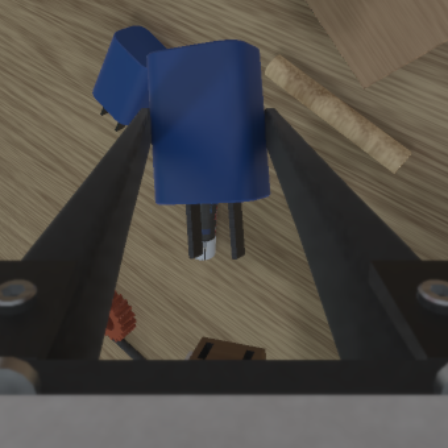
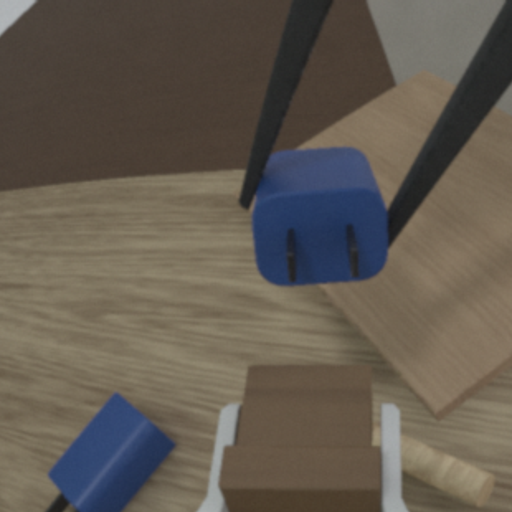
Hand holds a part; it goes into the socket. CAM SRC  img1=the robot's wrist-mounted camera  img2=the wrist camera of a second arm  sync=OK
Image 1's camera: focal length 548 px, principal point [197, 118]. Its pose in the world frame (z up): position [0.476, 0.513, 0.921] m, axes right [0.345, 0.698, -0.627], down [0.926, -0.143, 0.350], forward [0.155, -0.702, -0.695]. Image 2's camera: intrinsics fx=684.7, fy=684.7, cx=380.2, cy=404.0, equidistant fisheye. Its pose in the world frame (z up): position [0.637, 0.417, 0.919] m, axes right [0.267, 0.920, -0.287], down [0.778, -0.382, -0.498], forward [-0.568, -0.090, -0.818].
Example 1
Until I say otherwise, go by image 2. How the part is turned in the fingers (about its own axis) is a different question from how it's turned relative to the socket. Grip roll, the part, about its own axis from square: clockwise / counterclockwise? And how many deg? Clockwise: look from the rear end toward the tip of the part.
25° clockwise
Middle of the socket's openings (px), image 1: [225, 354]

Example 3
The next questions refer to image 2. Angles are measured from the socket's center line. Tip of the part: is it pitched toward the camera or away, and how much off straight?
Toward, 19°

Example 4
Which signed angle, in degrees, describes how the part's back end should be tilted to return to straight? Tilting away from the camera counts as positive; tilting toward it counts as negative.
-19°
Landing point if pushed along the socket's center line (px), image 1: [226, 353]
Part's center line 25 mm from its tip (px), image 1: [210, 166]
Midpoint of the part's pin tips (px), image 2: [323, 266]

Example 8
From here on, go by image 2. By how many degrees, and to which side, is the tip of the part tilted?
4° to the right
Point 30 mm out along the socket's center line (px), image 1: [216, 262]

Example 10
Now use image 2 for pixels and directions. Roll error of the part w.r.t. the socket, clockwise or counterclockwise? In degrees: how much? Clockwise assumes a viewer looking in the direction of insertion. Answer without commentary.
0°

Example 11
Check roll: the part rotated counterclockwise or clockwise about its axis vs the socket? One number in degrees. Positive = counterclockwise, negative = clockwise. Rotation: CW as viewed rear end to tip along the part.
0
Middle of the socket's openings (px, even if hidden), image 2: [312, 386]
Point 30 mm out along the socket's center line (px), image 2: [322, 267]
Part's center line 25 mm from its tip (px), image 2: [319, 225]
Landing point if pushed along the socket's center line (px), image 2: [312, 389]
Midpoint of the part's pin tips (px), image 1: [217, 257]
